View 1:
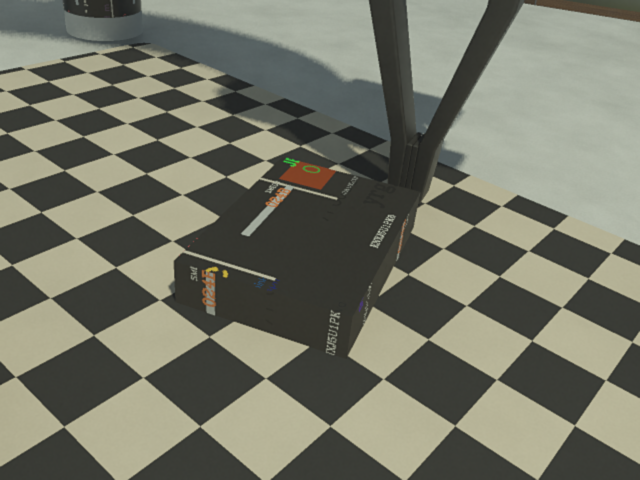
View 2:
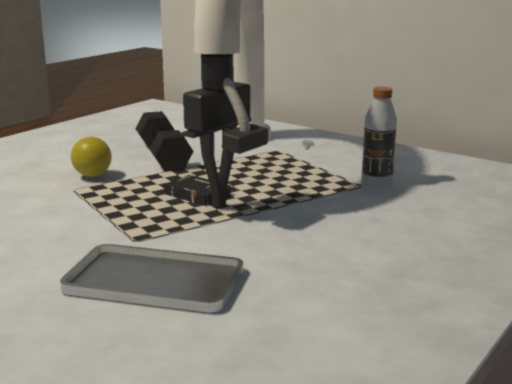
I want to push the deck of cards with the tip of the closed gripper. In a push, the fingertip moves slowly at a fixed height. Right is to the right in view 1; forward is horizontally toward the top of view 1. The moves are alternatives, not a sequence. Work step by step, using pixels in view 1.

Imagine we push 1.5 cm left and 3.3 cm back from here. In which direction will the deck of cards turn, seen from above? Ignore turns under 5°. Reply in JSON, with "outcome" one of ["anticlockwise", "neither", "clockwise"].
Center of mass: (309, 242)
Path: (408, 191) to (380, 230)
Looking along the push, its line passes 1.8 cm left of the center of mass.
Pushing on the left turns it clockwise.
Answer: {"outcome": "clockwise"}

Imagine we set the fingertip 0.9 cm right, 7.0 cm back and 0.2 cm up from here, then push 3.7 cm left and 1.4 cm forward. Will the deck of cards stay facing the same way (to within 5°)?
Center of mass: (309, 242)
Path: (457, 288) to (347, 256)
The line of the push goes through the center of mass.
That leaves almost no lever to turn it.
Answer: Yes.

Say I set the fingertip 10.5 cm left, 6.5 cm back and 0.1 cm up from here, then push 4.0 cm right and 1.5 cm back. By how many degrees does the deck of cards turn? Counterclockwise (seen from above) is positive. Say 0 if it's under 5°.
Center of mass: (309, 242)
Path: (124, 261) to (236, 297)
Looking along the push, its line passes 3.6 cm right of the center of mass.
Pushing on the right turns it counterclockwise.
Answer: 24

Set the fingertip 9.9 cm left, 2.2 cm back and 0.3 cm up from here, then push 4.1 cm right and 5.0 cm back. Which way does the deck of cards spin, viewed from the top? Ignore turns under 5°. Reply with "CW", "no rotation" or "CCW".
Center of mass: (309, 242)
Path: (167, 194) to (261, 277)
Looking along the push, its line passes 2.6 cm right of the center of mass.
Pushing on the right turns it counterclockwise.
Answer: CCW

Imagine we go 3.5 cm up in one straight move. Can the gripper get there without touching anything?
Path of the gripper's tip: (408, 191) to (421, 115)
Height above the table: 0.4 cm to 4.0 cm
Nothing is in the way.
Answer: Yes

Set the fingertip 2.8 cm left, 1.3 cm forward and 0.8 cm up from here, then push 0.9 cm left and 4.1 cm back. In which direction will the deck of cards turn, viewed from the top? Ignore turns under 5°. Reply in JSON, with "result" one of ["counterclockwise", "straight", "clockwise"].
Center of mass: (309, 242)
Path: (344, 157) to (324, 202)
The line of the push goes through the center of mass.
That leaves almost no lever to turn it.
Answer: {"result": "straight"}
